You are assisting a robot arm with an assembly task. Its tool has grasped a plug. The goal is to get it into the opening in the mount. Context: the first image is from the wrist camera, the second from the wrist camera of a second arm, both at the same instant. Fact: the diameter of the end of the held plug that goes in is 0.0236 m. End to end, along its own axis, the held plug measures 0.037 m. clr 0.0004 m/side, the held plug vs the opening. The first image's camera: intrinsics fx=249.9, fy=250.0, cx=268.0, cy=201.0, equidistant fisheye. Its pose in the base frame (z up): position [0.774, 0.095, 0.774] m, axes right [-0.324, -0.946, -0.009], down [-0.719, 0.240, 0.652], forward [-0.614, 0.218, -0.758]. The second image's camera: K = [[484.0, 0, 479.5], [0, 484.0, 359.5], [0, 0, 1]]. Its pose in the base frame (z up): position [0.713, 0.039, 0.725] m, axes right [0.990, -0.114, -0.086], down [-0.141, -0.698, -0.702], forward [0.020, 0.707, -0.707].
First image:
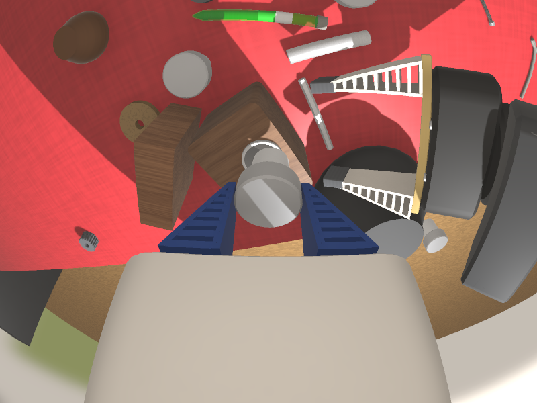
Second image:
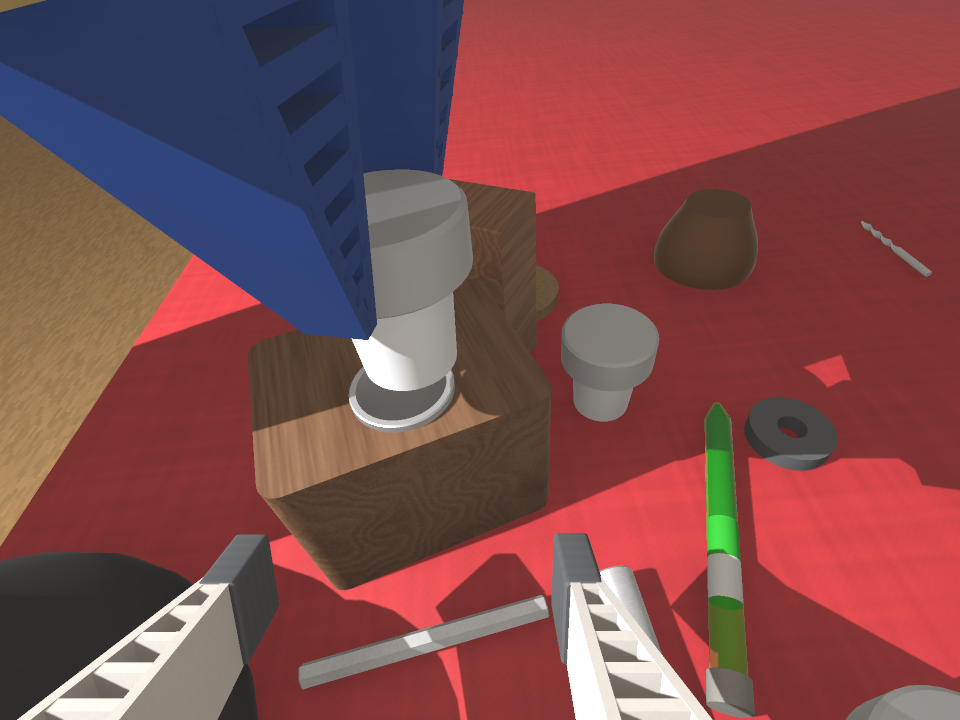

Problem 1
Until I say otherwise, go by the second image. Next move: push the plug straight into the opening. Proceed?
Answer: Not yet. Shift the plug 4 mm to the left and 9 mm away from the viewer. Then guide it straight in.
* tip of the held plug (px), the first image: x=270, y=163
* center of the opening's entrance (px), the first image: x=262, y=160
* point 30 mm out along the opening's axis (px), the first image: x=261, y=187
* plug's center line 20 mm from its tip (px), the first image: x=269, y=183
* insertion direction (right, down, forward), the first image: [0.01, -0.65, 0.76]
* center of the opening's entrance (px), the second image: x=401, y=384
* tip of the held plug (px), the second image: x=411, y=357
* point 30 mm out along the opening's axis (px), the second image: x=374, y=294
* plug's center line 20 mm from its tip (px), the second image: x=393, y=285
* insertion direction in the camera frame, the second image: [0.09, 0.70, 0.71]
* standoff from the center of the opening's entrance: 17 mm
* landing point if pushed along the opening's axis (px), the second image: x=423, y=403
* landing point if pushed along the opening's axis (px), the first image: x=270, y=149
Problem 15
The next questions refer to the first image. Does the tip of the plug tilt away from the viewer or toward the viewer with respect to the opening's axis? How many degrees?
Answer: 0°
